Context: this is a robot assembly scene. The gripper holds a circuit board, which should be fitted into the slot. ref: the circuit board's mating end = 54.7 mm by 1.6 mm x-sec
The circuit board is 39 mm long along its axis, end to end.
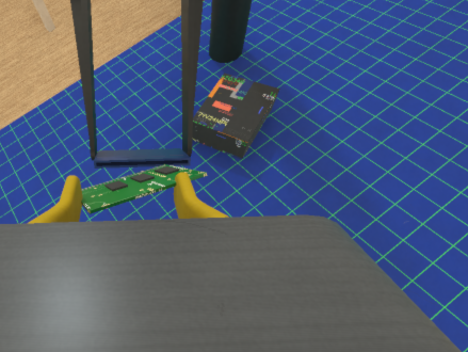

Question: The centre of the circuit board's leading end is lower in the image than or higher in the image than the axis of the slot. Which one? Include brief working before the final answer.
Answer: Leading end at [121, 178], slot at [142, 163]
Gap along the axis ≈ 15.2 mm
Pushed straight in, it lands at [121, 171]
Its miss has a component of 7.8 px down in the image
Scale that way ≈ 1.62 px/mm
Offset = 7.8 / 1.62 = 4.8 mm
Answer: lower

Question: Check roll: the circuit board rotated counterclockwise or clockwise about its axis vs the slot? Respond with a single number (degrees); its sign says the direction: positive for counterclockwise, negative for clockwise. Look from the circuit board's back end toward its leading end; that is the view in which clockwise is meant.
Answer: +10

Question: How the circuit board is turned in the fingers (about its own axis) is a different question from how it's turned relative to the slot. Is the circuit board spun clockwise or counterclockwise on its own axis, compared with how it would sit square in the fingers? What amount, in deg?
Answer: 11° counterclockwise

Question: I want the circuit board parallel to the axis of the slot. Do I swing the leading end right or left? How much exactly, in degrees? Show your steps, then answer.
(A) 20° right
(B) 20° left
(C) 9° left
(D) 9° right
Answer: Leading end at [121, 178]
30 mm back along its center line: [144, 188]
If it were straight, that would be at [121, 198]
The difference has a component of 22.8 px right
At about 2.26 px/mm, that's 22.8 / 2.26 = 10.1 mm
Its back end leans asin(10.1 / 30) = 20° that way, so its leading end points left
Answer: A

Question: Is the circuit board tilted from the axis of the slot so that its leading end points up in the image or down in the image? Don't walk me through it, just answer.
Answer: down
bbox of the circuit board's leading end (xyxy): [74, 164, 164, 194]
